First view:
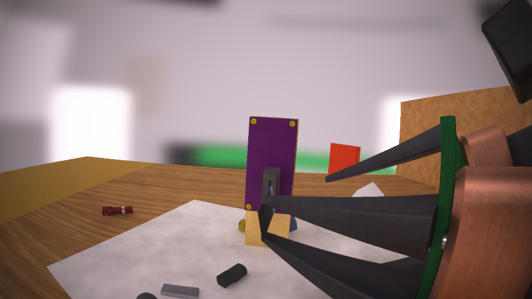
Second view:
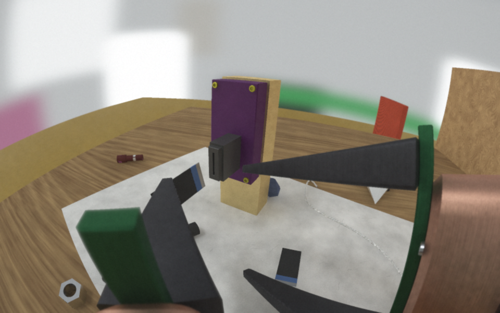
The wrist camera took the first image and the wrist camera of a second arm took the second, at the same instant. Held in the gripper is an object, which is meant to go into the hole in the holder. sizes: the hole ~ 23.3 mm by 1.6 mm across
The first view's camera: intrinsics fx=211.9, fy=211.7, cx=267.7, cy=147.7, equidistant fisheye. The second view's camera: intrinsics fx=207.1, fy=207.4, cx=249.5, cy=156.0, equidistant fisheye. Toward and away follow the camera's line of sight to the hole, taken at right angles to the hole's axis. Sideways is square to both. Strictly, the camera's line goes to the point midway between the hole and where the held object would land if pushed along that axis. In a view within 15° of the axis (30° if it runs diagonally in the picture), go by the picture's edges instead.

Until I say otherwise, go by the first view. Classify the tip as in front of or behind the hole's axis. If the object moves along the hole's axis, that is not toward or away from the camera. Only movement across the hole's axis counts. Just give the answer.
in front
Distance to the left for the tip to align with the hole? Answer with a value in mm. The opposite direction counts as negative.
+4.6
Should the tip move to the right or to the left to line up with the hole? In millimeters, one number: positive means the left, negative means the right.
+4.6
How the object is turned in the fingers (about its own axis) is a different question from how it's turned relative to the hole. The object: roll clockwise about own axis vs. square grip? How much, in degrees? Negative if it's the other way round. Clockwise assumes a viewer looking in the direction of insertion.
-6
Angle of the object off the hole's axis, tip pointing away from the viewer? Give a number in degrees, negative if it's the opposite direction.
-7
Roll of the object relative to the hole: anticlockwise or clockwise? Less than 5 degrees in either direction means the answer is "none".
anticlockwise
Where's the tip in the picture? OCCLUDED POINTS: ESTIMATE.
[273, 198]
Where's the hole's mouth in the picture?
[269, 192]
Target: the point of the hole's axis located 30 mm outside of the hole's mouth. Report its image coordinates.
[265, 202]
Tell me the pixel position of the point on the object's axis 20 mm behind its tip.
[268, 208]
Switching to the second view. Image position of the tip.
[201, 174]
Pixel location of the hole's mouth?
[213, 164]
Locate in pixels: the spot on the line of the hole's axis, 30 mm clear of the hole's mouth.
[192, 178]
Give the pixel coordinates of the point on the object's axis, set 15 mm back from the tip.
[189, 183]
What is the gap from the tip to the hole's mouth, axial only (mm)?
24.0
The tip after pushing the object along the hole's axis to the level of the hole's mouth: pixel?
[218, 163]
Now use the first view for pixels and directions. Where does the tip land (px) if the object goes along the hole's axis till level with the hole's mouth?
[275, 190]
